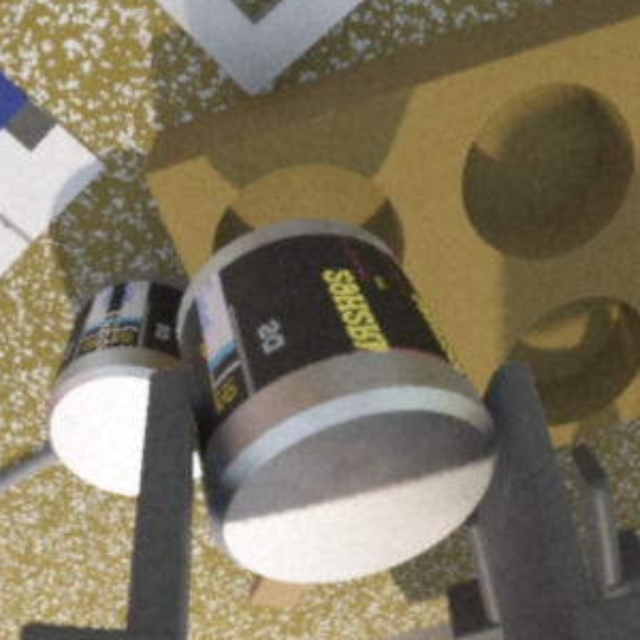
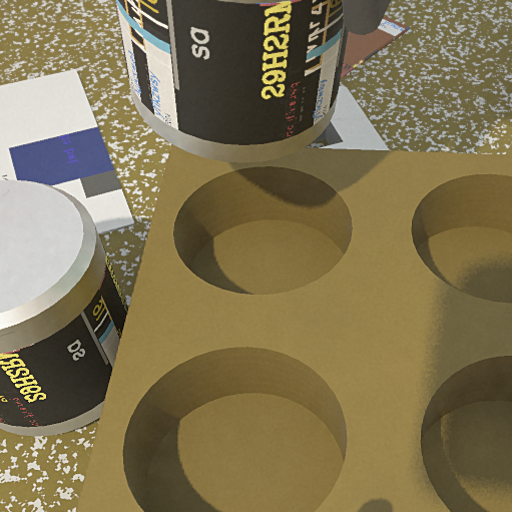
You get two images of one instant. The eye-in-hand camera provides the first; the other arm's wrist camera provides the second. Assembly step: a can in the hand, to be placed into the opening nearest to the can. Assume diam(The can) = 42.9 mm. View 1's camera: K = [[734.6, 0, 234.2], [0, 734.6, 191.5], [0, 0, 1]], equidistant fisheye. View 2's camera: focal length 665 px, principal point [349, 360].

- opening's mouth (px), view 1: [309, 254]
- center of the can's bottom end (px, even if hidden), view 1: [292, 313]
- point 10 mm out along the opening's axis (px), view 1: [313, 277]
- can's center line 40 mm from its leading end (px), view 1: [352, 479]
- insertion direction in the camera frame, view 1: [0.00, -0.41, 0.91]
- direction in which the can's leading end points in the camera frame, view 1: [-0.16, -0.47, 0.87]
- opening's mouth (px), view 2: [263, 225]
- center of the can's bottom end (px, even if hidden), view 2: [236, 92]
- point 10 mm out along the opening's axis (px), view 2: [260, 195]
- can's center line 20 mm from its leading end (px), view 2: [236, 7]
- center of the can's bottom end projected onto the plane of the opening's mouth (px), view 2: [250, 205]
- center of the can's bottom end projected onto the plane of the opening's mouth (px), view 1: [283, 233]
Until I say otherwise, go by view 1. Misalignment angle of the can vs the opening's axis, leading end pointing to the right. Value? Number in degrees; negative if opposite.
-8
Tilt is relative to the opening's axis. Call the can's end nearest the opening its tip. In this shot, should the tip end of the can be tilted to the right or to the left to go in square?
It should be tilted to the right.
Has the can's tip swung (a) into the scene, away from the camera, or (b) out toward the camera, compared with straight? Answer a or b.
b
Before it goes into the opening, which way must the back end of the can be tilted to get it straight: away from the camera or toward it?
The back end must be tilted 6° toward the camera.
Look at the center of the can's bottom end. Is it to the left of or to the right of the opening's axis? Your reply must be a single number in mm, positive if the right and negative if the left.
-5.1
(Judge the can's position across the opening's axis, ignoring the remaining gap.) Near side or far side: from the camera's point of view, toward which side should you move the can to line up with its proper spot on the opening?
Far side
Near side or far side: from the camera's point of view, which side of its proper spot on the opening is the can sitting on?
Near side
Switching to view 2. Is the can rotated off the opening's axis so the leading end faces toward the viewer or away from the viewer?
away
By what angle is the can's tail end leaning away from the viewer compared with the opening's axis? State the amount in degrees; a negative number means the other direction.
-8
